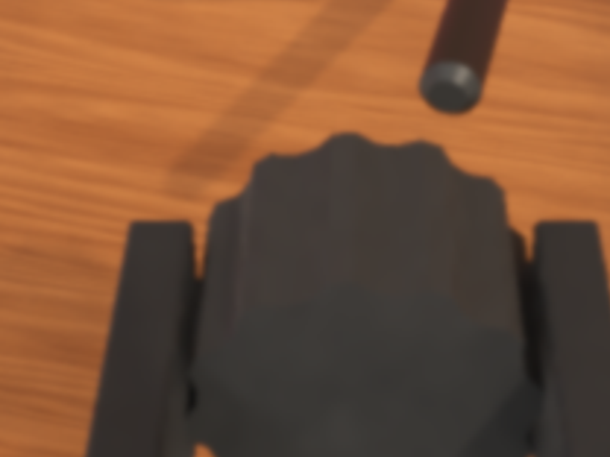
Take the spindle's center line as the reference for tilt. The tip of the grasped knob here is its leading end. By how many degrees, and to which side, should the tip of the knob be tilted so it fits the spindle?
13° to the right
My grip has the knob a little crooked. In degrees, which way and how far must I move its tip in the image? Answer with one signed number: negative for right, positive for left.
-13°
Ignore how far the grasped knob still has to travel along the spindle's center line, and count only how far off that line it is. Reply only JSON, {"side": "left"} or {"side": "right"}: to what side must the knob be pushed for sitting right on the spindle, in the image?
{"side": "right"}
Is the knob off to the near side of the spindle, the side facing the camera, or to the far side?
far
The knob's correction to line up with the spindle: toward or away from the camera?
Toward
